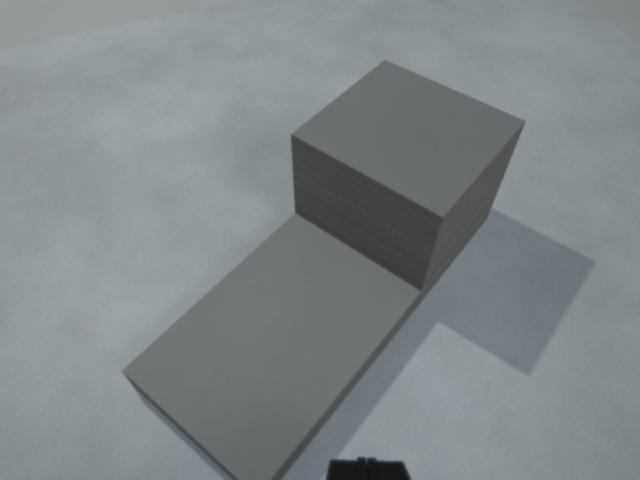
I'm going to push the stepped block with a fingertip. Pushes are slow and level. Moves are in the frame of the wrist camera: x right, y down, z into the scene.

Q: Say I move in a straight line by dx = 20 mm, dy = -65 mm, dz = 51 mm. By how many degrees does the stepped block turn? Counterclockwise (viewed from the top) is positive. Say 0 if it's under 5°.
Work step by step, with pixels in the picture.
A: The push goes from (365, 477) to (413, 206).
In the picture, it goes mostly up.
The center of mass is at (371, 218). Projected to the push's height, it's at (375, 187).
The push's line passes right of the center of mass.
Pushing up, right of the center of mass, turns it counterclockwise.
Answer: 11
